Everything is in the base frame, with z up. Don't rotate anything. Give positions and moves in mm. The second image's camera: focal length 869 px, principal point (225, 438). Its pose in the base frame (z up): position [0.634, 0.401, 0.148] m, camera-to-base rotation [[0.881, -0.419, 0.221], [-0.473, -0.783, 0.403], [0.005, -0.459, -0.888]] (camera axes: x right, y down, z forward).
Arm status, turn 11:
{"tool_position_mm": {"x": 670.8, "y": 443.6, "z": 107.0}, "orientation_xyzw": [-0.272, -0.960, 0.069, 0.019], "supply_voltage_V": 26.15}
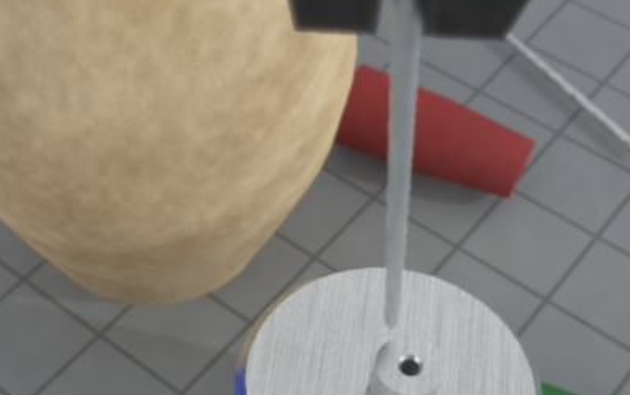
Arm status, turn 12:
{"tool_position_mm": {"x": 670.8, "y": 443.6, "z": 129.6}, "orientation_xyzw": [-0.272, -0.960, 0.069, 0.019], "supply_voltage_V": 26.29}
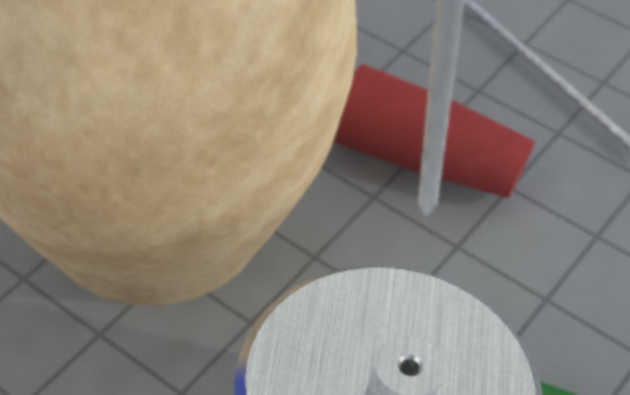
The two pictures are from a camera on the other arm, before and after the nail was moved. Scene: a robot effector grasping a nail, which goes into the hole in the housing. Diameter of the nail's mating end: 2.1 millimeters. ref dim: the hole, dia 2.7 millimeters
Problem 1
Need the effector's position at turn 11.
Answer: {"x": 670.8, "y": 443.6, "z": 107.0}

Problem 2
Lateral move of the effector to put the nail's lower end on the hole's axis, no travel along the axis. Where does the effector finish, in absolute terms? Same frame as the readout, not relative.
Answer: {"x": 670.1, "y": 437.8, "z": 129.6}
